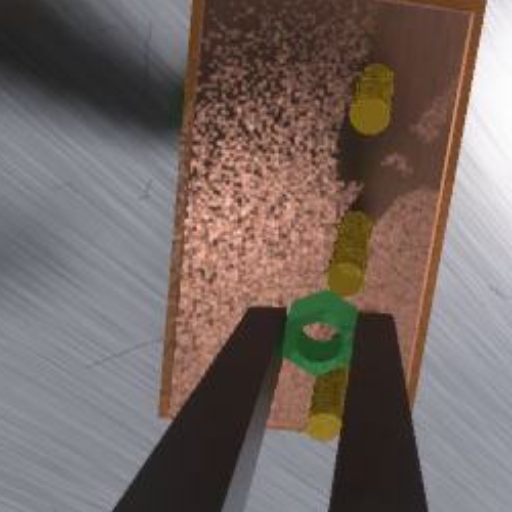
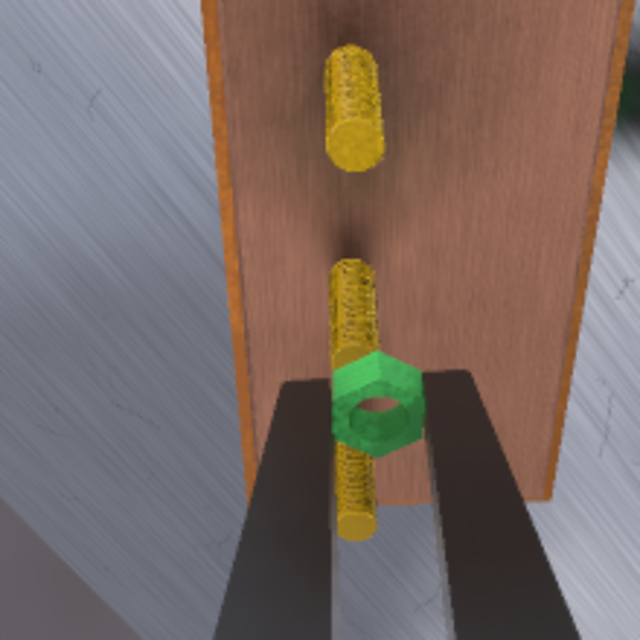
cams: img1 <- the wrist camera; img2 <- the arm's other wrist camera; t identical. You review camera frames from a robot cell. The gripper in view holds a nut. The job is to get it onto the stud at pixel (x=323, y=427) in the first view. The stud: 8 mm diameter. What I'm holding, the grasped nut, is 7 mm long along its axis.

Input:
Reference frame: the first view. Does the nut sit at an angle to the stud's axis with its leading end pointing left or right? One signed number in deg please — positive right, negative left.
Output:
0.0

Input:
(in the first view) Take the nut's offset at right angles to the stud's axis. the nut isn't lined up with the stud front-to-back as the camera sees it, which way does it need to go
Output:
back, away from the camera

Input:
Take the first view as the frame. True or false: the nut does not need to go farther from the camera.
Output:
False
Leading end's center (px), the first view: (323, 321)
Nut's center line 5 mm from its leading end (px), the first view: (320, 337)
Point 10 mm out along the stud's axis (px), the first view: (317, 463)
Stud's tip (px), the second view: (355, 146)
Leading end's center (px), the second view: (376, 389)
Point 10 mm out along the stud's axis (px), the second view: (358, 183)
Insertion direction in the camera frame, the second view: [-0.07, -0.68, 0.73]
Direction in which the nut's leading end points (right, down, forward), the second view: [-0.07, -0.68, 0.73]
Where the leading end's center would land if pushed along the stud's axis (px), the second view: (373, 348)
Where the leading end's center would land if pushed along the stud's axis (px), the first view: (329, 292)

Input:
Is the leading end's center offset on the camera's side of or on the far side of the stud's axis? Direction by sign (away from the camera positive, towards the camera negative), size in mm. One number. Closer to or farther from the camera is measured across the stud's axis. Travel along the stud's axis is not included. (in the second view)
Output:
33.3

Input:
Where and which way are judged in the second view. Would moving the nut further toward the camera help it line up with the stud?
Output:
Yes
